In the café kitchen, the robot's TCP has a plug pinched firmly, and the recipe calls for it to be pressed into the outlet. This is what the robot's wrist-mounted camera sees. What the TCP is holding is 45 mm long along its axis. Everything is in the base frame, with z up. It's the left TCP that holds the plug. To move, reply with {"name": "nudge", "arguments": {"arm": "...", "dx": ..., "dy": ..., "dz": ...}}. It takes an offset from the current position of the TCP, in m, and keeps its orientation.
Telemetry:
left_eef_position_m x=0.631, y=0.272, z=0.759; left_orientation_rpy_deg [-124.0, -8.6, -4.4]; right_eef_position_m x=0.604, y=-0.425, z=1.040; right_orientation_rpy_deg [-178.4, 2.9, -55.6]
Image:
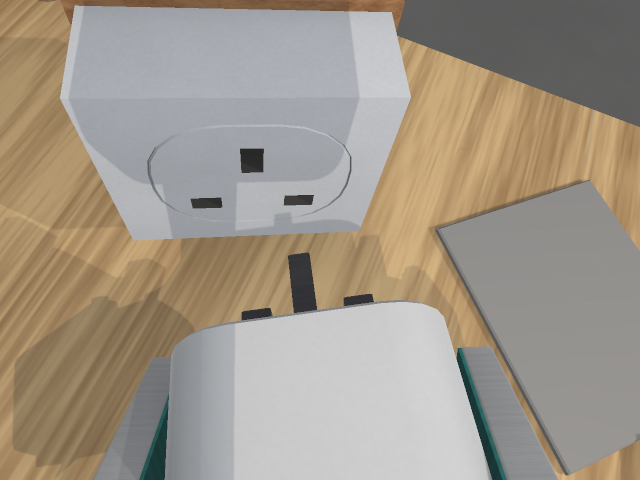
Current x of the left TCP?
0.631 m
